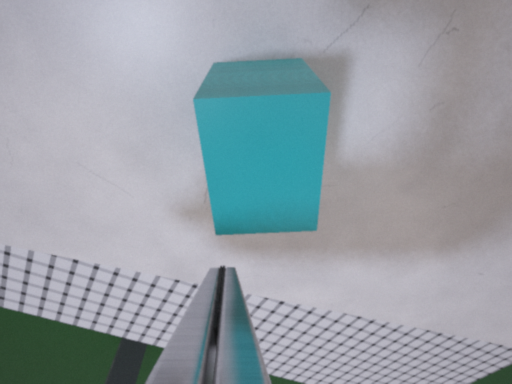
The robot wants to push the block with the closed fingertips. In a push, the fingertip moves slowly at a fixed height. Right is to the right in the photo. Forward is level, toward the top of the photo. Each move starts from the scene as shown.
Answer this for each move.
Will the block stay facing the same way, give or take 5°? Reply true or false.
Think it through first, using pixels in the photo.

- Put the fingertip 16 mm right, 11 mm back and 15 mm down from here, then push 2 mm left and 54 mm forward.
Center of mass: (261, 140)
Path: (266, 265) to (262, 152)
The line of the push goes through the center of mass.
That leaves almost no lever to turn it.
Answer: true

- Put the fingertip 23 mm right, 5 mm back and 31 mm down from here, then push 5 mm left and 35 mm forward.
Center of mass: (261, 140)
Path: (278, 229) to (269, 163)
Looking along the push, its line passes 2 mm right of the center of mass.
That leaves almost no lever to turn it.
Answer: true

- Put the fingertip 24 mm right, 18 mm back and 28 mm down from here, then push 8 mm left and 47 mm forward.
Center of mass: (261, 140)
Path: (281, 253) to (267, 168)
The line of the push goes through the center of mass.
That leaves almost no lever to turn it.
Answer: true

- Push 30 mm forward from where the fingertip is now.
Center of mass: (261, 140)
Path: (223, 275) to (218, 209)
Looking along the push, its line passes 14 mm left of the center of mass.
Pushing on the left turns it clockwise.
Answer: false

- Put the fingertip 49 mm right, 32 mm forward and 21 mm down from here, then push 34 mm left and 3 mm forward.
Center of mass: (261, 140)
Path: (356, 170) to (263, 164)
Looking along the push, its line passes 10 mm left of the center of mass.
Pushing on the left turns it clockwise.
Answer: false
